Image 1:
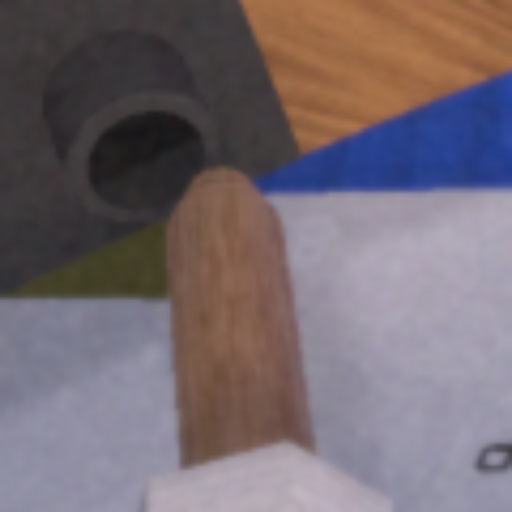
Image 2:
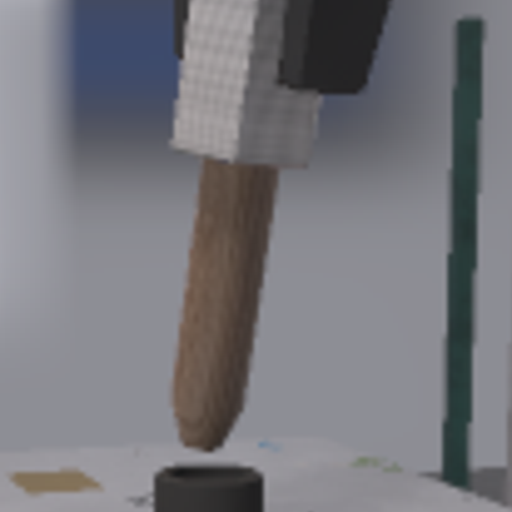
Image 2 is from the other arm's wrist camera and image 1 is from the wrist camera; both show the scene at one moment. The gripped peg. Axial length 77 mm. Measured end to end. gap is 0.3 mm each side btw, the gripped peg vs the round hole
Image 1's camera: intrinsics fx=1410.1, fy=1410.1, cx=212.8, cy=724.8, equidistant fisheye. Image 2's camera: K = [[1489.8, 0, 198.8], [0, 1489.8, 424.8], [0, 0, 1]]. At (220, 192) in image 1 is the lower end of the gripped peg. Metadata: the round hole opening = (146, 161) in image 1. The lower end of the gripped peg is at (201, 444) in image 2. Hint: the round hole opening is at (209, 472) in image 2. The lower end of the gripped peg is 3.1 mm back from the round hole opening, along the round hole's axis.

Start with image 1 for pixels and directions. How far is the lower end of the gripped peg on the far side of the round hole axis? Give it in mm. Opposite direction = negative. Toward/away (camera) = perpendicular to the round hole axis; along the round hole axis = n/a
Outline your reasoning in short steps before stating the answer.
Image 1: tip at (220, 192), round hole at (146, 161)
Image 2: tip at (201, 444), round hole at (209, 472)
Let g be the gap along the axis, d the offset away from image 1's camera, and s the offset to the right in image 1
s ≈ 5.5 mm
In image 1 it looks 5.8 mm out along the axis: 0.59 g + 0.8 d - 0.03 s = 5.8
In image 2 it looks 4.4 mm out along the axis: 0.98 g + 0.15 d + 0.11 s = 4.4
Solving: g = 3.1 mm, d = 5.2 mm
Answer: 5.2
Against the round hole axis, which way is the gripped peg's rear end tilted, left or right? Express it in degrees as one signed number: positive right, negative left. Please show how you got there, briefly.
Tip at (220, 192)
30 mm back along its center line: (242, 399)
If it were straight, that would be at (312, 387)
The difference has a component of 69.4 px left
At about 11.5 px/mm, that's 69.4 / 11.5 = 6.0 mm
Its rear end leans asin(6.0 / 30) = 12° that way, so its tip points right
Answer: -12
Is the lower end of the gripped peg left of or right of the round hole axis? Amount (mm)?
5.5 mm right
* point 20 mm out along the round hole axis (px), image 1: (197, 281)
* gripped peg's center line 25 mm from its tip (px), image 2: (223, 287)
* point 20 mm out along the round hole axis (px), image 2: (210, 340)
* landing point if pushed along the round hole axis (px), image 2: (201, 464)
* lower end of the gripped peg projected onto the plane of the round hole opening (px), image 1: (211, 175)
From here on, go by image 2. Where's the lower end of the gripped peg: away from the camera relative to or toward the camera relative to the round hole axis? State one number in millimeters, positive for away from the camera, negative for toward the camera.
7.3
